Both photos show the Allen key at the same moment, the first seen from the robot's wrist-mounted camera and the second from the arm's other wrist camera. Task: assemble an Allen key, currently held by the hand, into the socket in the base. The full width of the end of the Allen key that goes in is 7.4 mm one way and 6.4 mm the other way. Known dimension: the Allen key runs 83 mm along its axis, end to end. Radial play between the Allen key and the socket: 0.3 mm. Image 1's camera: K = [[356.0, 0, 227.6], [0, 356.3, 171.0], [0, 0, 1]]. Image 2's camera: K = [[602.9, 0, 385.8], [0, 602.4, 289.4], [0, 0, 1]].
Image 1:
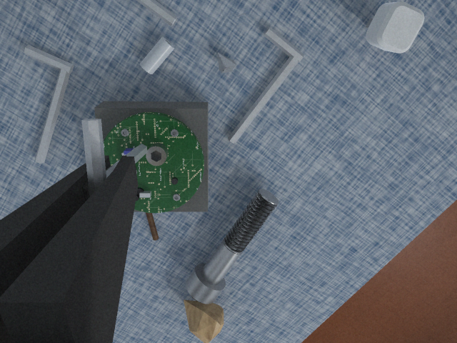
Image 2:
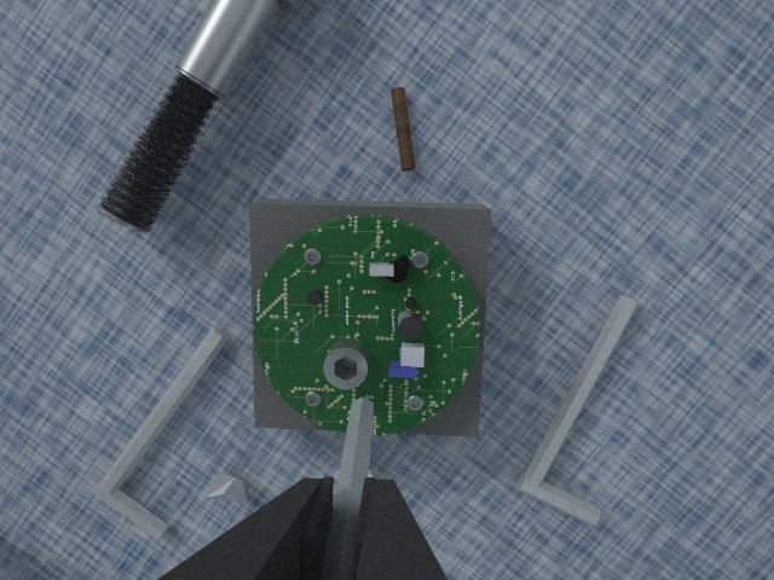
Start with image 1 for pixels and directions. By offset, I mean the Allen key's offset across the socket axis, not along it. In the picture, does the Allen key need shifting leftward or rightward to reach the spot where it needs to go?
It needs shifting rightward.

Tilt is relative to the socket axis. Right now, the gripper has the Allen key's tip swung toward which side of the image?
Right

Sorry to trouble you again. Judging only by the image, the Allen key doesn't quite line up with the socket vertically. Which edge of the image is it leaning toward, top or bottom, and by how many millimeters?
Top, 8 mm

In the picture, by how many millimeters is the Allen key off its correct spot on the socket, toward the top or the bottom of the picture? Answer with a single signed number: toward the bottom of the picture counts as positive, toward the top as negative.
-8 mm

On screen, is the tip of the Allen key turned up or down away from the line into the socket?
down
